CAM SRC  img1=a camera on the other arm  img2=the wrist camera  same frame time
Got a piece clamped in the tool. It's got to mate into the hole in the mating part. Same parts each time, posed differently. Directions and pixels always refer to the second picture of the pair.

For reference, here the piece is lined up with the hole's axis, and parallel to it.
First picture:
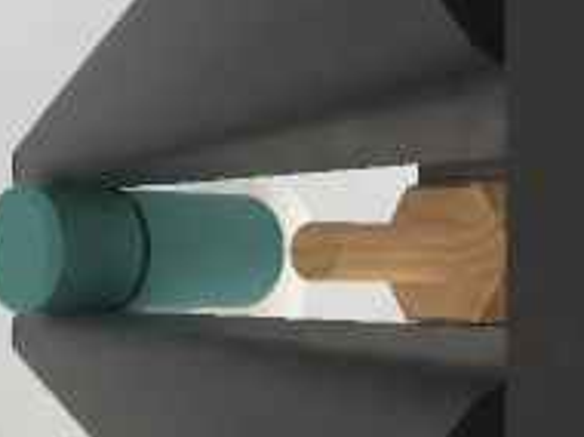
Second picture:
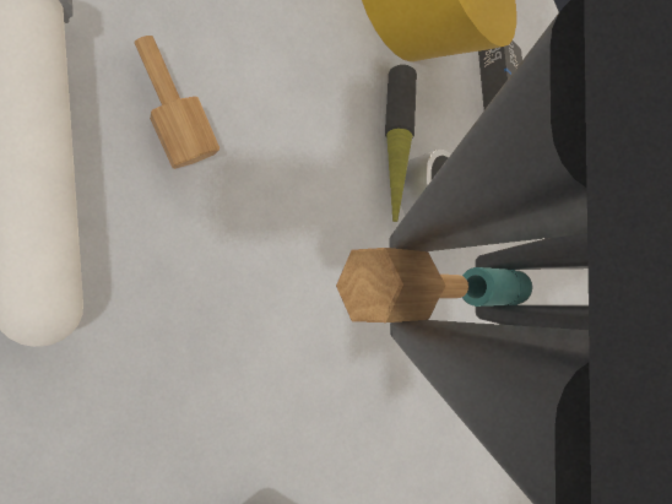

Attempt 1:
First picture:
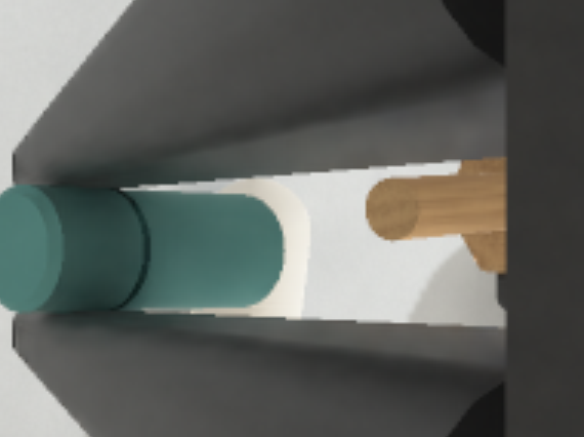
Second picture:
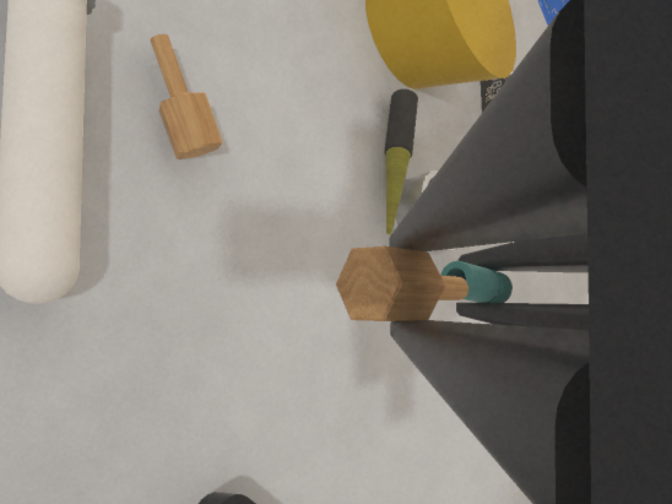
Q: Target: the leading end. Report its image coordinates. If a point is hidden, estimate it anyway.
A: [457, 288]
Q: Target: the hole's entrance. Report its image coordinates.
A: [455, 279]
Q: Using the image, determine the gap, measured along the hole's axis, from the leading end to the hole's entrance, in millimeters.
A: 11.4 mm

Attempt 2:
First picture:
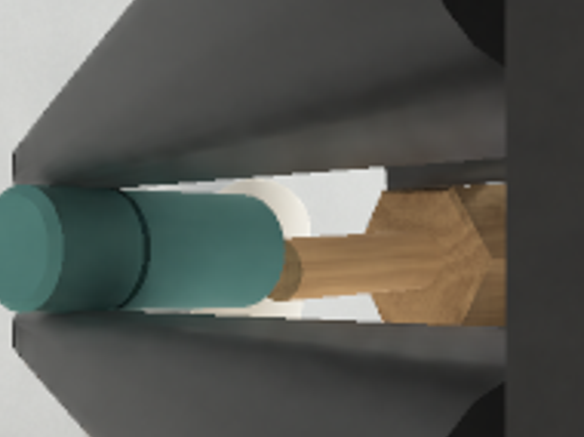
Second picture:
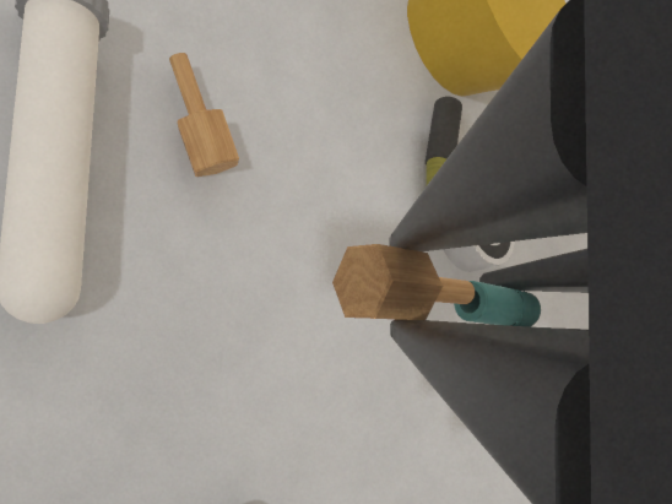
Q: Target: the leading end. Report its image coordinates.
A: [464, 292]
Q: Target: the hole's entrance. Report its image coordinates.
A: [469, 300]
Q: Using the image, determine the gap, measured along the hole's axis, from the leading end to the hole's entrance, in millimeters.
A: 3.5 mm

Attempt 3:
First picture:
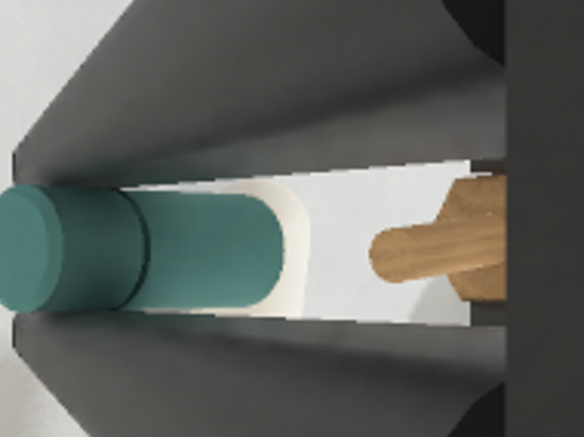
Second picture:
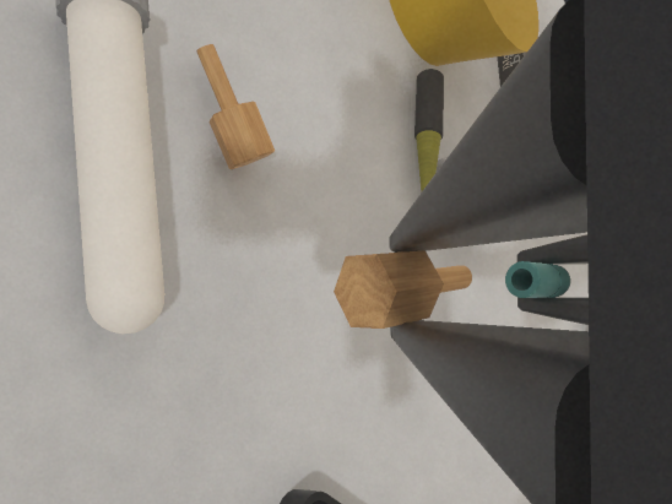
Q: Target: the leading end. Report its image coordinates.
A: [461, 277]
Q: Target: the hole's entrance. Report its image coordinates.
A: [521, 279]
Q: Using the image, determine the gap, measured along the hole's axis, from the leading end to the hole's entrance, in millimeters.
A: 26.8 mm

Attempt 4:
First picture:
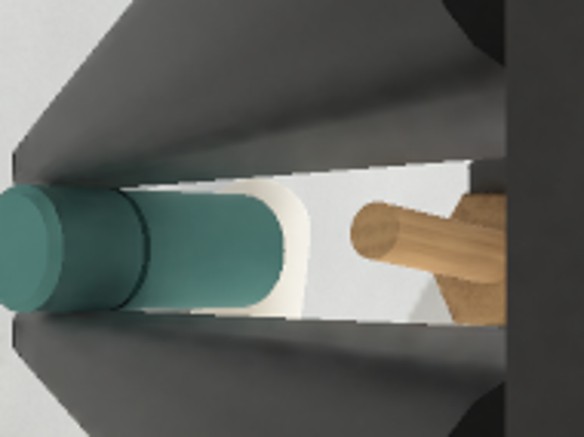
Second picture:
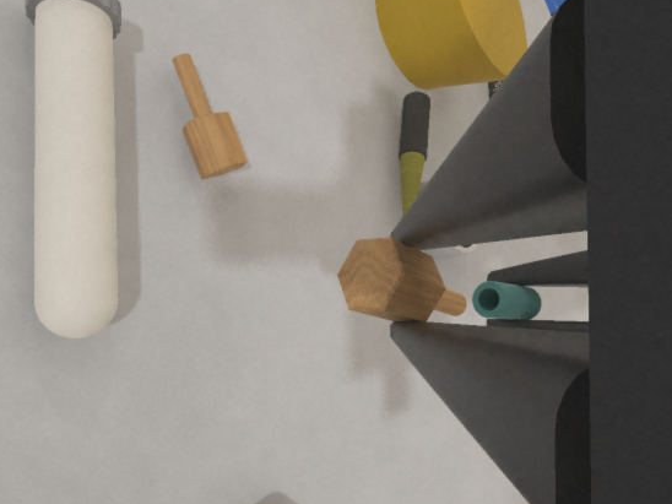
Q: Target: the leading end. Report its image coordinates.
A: [456, 304]
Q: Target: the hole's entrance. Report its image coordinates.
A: [488, 299]
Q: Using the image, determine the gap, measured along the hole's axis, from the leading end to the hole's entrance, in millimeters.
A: 18.2 mm

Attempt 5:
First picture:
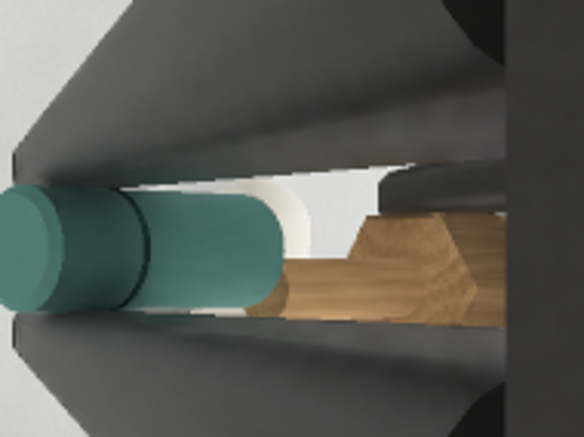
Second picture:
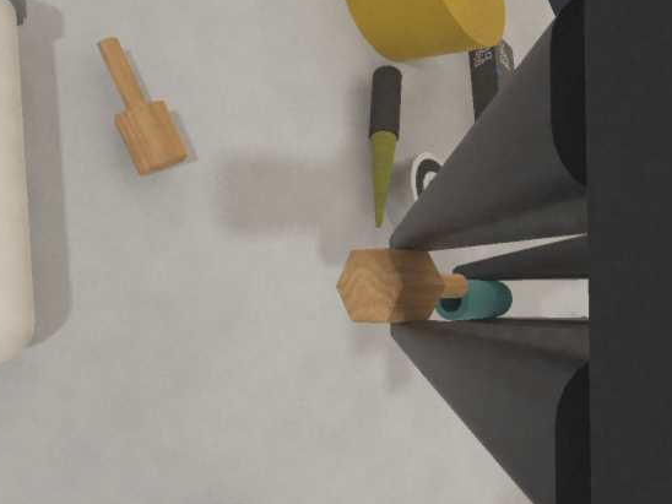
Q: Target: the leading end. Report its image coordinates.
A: [457, 285]
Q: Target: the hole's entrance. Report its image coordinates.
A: [450, 300]
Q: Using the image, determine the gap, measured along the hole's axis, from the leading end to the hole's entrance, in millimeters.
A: 0.2 mm
